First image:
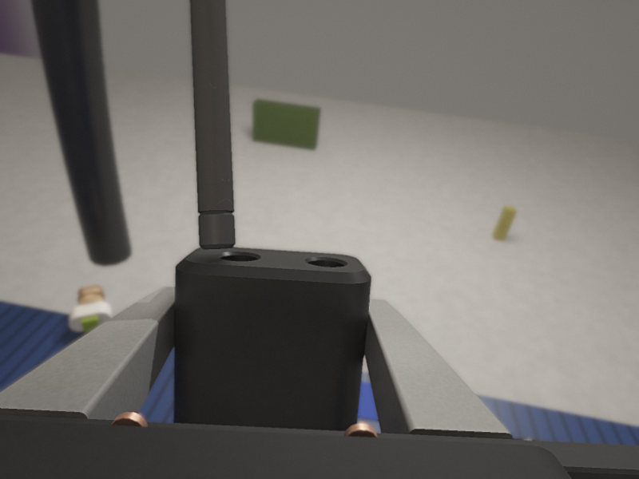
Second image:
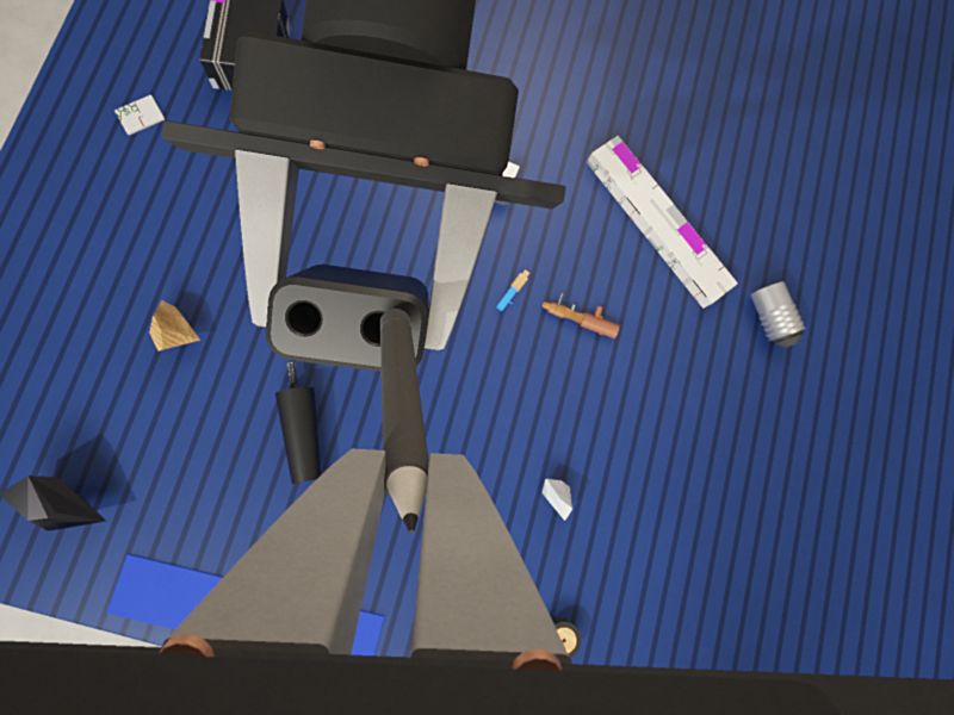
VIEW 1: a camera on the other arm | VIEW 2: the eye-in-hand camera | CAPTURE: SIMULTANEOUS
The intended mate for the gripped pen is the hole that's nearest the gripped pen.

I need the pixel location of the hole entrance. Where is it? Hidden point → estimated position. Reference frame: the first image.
(239, 256)
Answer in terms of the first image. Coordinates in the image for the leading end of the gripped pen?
(217, 248)
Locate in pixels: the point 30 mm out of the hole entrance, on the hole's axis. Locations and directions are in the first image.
(243, 144)
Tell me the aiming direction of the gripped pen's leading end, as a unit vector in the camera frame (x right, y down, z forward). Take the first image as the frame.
[0.05, 1.00, -0.04]
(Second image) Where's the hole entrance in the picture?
(378, 328)
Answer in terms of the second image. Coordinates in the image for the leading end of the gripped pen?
(395, 321)
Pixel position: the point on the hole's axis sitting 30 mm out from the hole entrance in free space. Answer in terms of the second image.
(369, 348)
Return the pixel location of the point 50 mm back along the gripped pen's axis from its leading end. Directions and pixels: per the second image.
(401, 400)
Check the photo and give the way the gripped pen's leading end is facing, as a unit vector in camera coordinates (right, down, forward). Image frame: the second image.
[-0.14, -0.45, 0.88]
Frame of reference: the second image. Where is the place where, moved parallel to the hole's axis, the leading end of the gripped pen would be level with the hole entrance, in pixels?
(395, 320)
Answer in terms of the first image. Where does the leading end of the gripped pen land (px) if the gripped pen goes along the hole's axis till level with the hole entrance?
(217, 257)
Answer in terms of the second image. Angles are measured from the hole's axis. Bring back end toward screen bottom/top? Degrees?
Toward screen top, 13°
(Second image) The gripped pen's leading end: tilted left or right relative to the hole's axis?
Left
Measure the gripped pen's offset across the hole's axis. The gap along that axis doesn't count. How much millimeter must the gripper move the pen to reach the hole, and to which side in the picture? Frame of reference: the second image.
5.7 mm to the left
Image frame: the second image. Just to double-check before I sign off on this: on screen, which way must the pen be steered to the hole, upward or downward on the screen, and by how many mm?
Downward, 2.8 mm
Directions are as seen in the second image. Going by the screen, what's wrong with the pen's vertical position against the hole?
It's high
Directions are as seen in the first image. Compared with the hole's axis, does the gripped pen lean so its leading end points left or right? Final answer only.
Right
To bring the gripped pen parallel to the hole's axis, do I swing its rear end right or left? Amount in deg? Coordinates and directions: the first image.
Right, 4 degrees
